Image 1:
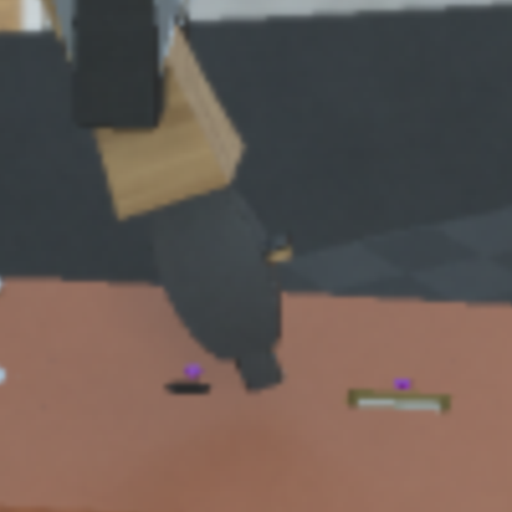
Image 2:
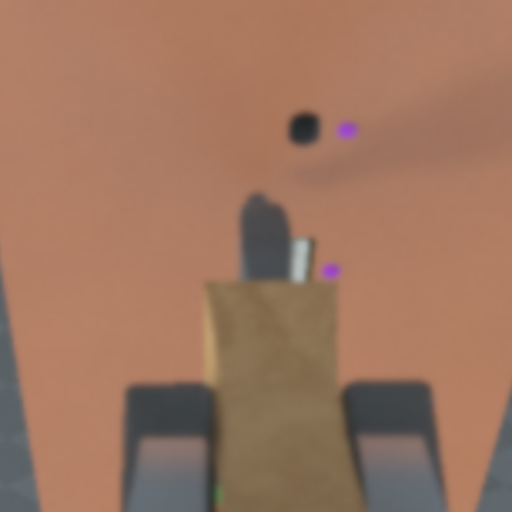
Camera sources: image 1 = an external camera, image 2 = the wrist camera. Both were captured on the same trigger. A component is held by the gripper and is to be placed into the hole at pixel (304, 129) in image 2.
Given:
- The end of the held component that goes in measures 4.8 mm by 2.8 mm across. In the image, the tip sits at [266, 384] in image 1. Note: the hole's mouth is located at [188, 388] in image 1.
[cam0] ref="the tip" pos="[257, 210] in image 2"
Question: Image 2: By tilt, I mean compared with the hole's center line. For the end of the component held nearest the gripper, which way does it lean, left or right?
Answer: right
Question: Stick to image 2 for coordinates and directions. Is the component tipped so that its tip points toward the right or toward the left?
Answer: Its tip points toward the left.
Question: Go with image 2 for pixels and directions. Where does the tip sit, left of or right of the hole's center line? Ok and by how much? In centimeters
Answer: left, 0.6 cm
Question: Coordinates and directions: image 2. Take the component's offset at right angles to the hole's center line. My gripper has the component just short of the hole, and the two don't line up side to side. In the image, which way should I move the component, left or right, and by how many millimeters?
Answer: Right, 6 mm
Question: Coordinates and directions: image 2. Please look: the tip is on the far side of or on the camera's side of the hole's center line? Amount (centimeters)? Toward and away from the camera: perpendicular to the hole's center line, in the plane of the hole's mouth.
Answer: far side, 0.9 cm
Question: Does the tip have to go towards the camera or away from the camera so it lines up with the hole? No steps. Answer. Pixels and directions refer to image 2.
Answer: towards
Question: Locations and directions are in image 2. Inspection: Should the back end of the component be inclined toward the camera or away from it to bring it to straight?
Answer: The back end should be inclined 22° away from the camera.
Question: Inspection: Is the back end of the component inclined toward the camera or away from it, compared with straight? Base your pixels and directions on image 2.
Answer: The back end is inclined 22° toward the camera.
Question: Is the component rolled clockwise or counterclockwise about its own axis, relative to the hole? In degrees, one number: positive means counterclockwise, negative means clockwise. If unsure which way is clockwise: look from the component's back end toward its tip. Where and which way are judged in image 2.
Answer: 0
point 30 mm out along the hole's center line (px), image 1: [189, 151]
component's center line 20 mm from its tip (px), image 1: [203, 234]
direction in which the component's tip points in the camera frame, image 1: [0.32, 0.88, 0.35]
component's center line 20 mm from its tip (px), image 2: [266, 305]
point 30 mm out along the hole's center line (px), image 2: [321, 361]
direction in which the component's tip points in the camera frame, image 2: [-0.02, -0.45, 0.89]
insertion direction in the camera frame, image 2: [-0.02, -0.75, 0.66]
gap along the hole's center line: 0.3 cm
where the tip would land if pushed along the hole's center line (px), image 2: [256, 188]
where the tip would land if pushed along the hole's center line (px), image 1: [265, 409]
